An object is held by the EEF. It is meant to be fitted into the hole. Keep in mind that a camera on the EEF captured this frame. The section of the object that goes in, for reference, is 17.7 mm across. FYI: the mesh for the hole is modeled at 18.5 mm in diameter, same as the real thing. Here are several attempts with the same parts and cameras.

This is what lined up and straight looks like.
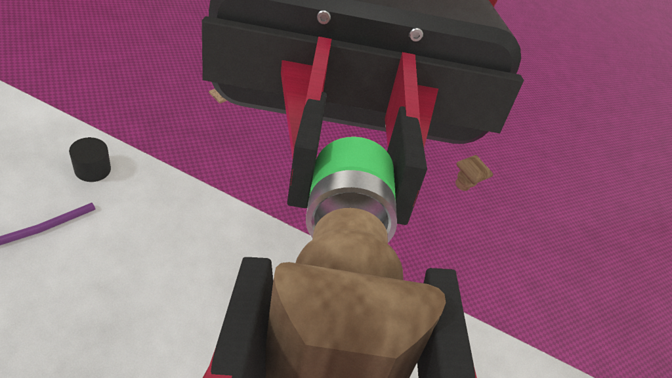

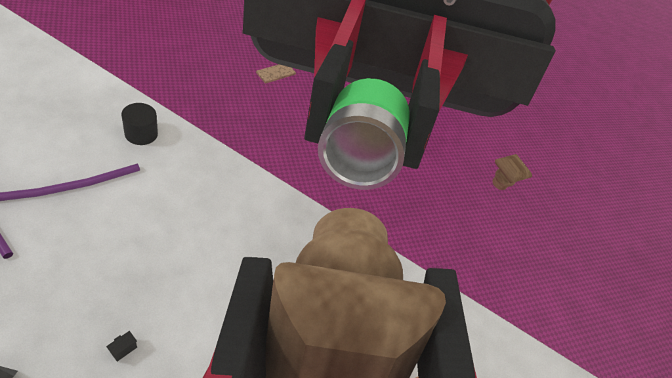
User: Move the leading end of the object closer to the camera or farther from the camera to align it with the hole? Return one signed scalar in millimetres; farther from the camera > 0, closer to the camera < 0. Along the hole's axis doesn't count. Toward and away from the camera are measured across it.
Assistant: -10

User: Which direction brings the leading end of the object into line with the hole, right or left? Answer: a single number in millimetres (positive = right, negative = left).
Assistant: -3
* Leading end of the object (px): (350, 234)
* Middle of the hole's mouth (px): (360, 154)
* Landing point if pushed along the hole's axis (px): (361, 187)

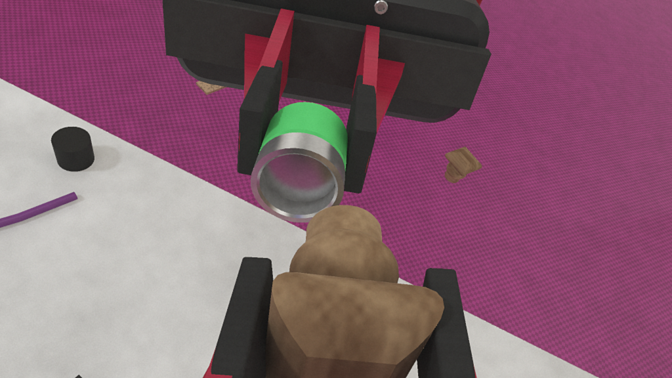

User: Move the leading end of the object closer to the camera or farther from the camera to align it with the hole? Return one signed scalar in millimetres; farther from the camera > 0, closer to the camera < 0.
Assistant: -6

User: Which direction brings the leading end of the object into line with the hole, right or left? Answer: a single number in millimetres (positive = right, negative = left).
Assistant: -12
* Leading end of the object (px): (343, 230)
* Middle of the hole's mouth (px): (297, 187)
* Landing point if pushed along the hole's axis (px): (345, 212)

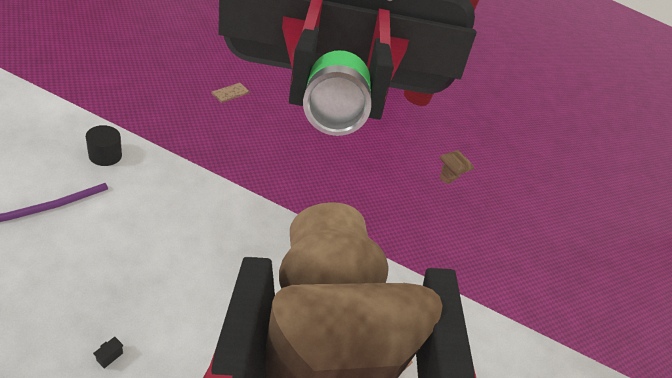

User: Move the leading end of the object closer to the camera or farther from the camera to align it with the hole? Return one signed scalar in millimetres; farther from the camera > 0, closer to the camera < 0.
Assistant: -6

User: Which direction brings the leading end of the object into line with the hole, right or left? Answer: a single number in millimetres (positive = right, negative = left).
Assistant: -1
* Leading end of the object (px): (327, 225)
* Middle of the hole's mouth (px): (337, 105)
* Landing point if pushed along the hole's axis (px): (338, 121)

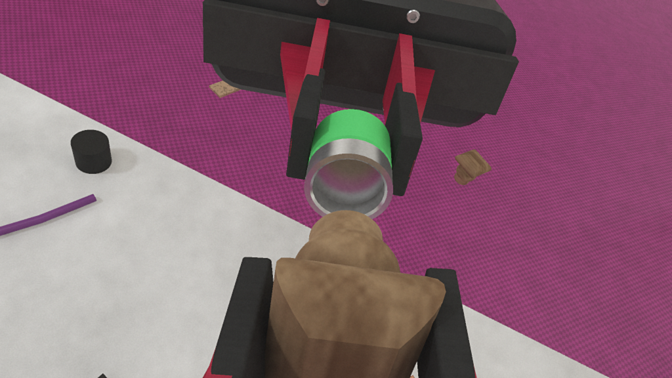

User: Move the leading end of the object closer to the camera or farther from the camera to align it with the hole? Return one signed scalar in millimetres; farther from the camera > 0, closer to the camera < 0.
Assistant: -6
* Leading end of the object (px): (345, 238)
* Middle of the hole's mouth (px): (348, 190)
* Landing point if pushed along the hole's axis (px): (347, 208)

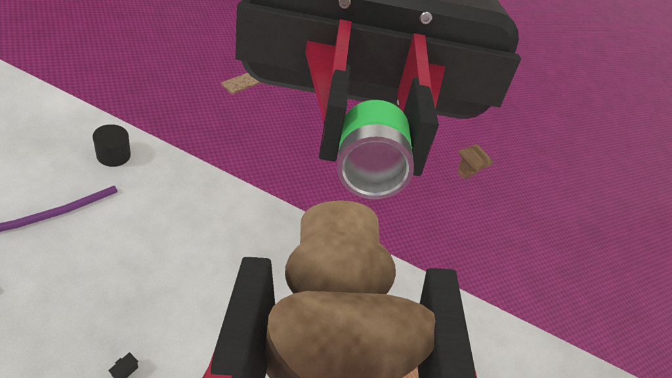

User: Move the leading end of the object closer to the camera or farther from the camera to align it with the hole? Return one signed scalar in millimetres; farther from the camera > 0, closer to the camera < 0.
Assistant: 8

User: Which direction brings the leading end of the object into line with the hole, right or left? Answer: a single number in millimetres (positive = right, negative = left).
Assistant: 9
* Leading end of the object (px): (339, 219)
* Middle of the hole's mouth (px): (375, 169)
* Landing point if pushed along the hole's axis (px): (345, 145)

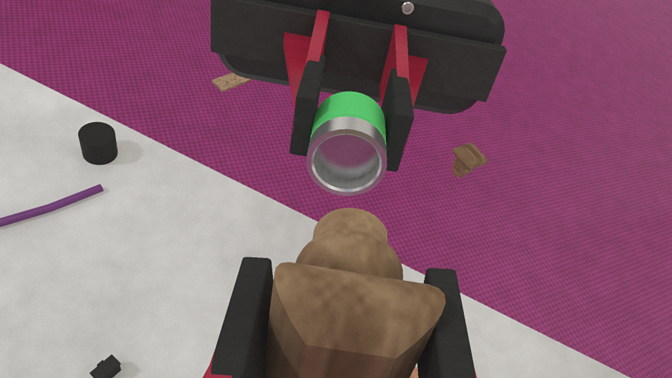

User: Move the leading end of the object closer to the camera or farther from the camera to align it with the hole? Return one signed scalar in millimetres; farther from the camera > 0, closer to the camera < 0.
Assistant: -3

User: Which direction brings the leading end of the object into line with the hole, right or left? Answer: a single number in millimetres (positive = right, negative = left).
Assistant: -2
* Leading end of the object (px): (350, 234)
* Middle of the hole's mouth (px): (346, 164)
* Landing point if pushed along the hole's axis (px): (353, 173)

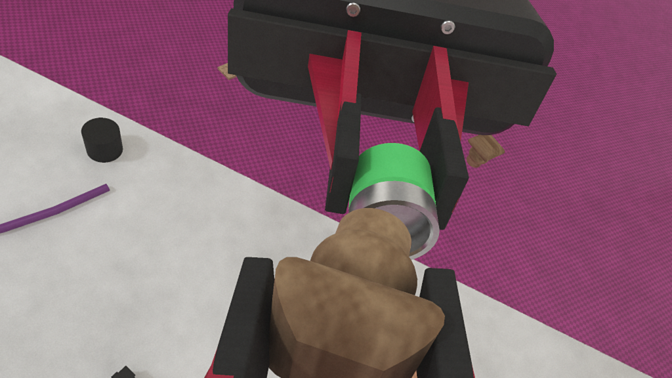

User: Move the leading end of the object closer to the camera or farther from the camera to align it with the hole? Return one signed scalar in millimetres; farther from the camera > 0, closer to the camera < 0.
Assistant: 4

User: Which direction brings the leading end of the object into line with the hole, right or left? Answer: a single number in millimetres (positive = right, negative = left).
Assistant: 4
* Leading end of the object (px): (374, 234)
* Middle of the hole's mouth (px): (392, 233)
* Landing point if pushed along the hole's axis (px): (374, 223)
